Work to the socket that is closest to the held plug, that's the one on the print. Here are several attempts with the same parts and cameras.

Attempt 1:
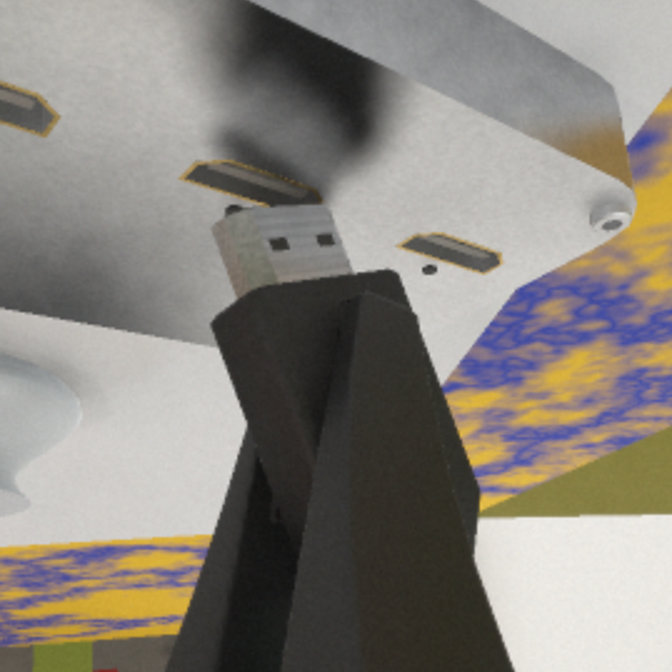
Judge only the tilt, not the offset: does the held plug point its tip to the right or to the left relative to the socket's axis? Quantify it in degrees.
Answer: 17° left

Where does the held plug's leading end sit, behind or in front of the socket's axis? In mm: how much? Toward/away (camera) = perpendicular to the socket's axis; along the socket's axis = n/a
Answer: 1.0 mm behind

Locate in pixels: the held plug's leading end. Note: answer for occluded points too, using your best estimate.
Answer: (276, 213)

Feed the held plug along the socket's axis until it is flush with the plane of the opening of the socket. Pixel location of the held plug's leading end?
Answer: (275, 192)

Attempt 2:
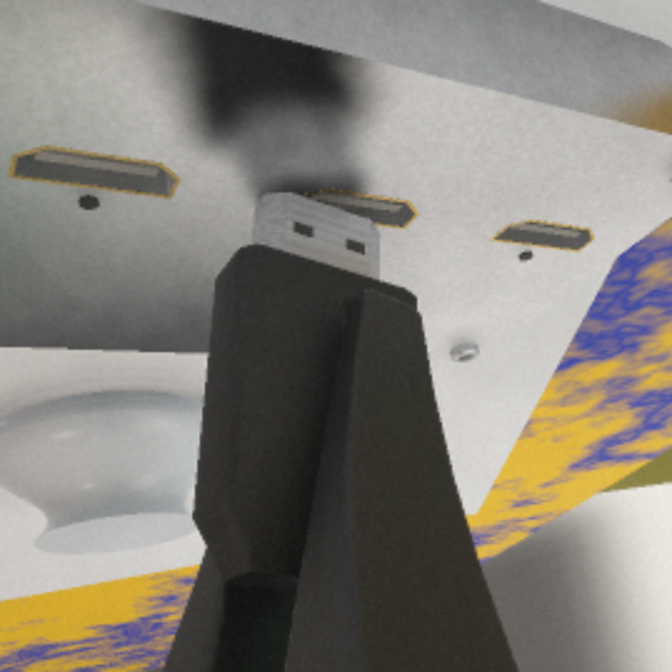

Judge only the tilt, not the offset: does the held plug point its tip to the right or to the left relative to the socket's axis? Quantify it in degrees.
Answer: 11° right

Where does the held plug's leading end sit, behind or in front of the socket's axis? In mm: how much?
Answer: 2.6 mm in front

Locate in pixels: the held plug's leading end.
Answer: (322, 214)

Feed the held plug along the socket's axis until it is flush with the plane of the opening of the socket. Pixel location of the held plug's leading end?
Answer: (320, 202)

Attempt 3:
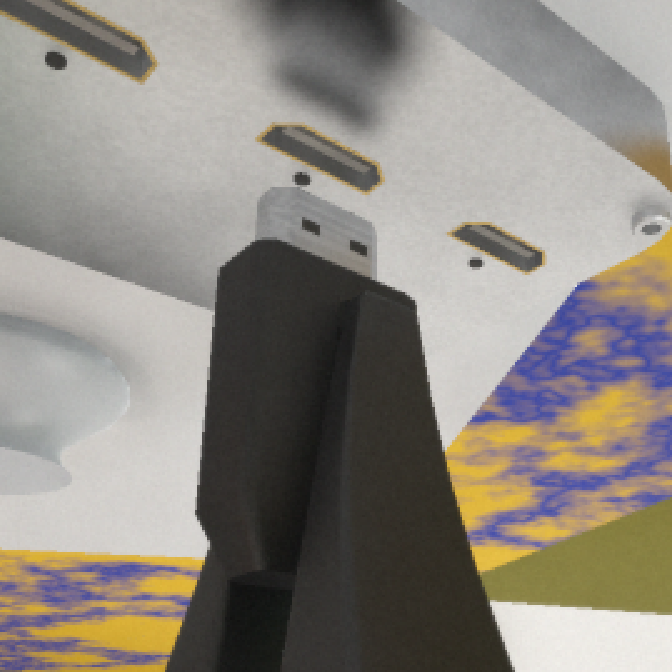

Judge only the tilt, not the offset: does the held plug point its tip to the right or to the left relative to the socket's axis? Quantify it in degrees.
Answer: 0°

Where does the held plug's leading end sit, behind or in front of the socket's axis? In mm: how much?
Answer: 0.0 mm

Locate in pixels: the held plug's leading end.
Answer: (324, 213)

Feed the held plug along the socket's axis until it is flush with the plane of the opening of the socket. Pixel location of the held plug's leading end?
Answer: (327, 156)

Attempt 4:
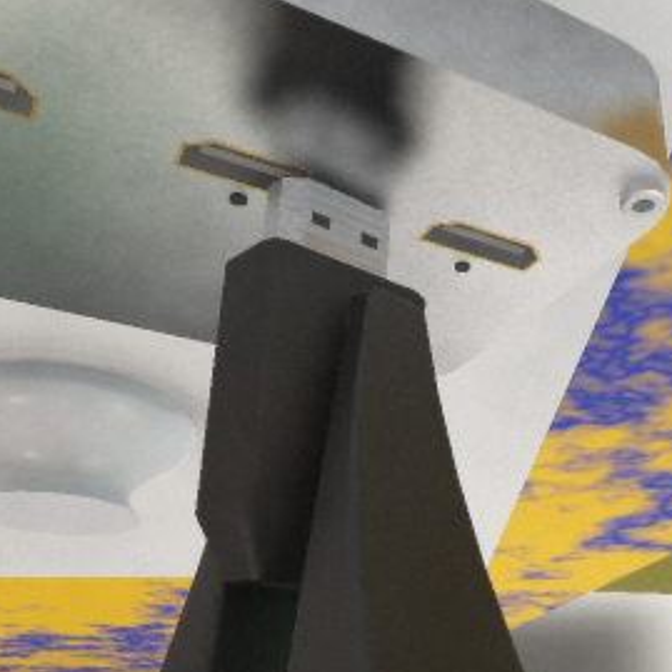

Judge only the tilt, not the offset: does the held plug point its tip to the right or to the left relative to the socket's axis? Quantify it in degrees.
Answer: 2° right

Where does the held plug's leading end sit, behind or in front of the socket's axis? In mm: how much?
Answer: 2.8 mm behind

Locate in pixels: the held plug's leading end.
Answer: (336, 201)

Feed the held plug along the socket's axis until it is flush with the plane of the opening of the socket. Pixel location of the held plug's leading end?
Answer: (336, 197)

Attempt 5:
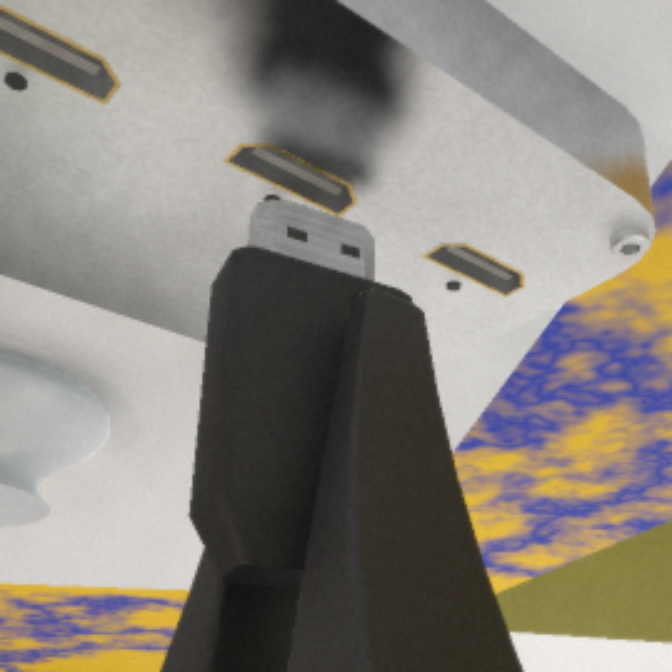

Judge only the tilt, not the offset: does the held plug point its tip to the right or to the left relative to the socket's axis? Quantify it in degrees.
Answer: 0°

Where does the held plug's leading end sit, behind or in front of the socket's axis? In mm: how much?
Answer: 2.2 mm behind

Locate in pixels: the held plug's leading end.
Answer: (317, 222)

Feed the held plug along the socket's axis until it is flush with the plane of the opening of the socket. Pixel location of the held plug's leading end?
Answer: (318, 192)
